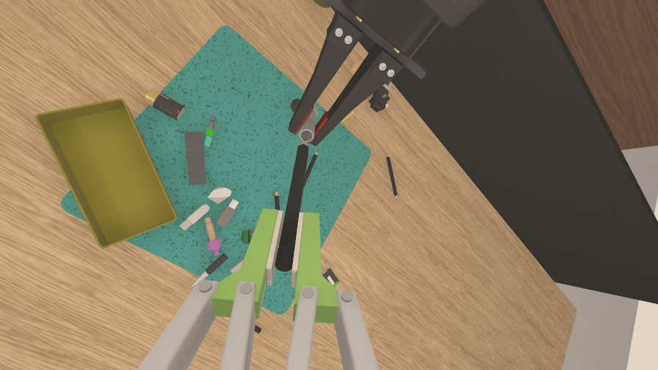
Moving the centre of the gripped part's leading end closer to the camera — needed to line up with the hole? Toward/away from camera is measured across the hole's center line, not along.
no
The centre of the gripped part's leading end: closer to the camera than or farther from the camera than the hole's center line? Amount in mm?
14.1 mm closer
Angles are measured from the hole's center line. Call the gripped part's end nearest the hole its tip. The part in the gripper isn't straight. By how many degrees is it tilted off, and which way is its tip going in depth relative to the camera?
2°, tip toward the camera
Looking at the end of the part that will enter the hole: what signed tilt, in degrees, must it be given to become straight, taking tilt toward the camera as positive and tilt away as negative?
-2°
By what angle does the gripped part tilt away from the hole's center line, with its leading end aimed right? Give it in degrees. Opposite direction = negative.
1
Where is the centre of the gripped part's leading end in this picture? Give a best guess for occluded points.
(304, 139)
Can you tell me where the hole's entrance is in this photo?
(306, 135)
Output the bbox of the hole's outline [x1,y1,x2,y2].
[300, 130, 312, 141]
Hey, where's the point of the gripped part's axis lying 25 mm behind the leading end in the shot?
(301, 160)
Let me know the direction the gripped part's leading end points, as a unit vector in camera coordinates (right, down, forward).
[0.03, -0.69, 0.72]
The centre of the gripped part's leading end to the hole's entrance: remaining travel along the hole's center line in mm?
29.1 mm
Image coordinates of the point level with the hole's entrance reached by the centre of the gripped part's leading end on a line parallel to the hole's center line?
(307, 121)
